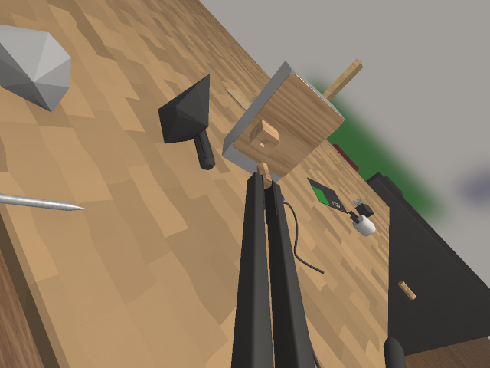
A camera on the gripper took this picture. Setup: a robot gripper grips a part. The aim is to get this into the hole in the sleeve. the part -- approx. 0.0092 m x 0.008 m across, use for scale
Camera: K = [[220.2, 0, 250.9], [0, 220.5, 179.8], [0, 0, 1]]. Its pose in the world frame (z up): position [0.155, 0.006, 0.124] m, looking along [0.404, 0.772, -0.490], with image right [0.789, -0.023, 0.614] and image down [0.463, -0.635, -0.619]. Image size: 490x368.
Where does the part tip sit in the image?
(261, 166)
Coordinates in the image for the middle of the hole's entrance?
(265, 143)
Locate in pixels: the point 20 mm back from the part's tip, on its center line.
(265, 180)
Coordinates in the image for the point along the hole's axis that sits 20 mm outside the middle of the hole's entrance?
(266, 154)
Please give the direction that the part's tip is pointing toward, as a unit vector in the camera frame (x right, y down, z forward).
[-0.10, -0.57, 0.81]
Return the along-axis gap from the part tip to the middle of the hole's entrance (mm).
34 mm
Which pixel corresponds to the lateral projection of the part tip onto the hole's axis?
(268, 163)
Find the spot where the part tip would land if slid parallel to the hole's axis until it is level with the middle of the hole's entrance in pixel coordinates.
(259, 145)
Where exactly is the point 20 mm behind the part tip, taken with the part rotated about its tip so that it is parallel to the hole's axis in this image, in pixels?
(263, 181)
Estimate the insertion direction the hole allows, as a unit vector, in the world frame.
[0.00, 1.00, 0.00]
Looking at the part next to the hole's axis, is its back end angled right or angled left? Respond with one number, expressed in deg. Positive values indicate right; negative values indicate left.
5
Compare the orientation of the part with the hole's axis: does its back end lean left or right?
right
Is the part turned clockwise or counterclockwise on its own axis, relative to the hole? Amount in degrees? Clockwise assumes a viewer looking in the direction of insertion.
Hard to tell from this view: somewhere between 16° clockwise and 11° counterclockwise. I'd look again from closer, or from another side.
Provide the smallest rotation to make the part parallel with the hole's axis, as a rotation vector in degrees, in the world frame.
[6, 0, -1]
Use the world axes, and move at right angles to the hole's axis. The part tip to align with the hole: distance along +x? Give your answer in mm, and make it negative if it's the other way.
2
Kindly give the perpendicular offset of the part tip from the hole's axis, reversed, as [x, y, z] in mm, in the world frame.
[2.4, 0.0, 5.2]
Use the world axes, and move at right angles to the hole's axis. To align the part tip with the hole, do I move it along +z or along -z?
+z
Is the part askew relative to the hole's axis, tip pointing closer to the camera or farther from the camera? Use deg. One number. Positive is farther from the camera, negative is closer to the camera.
4
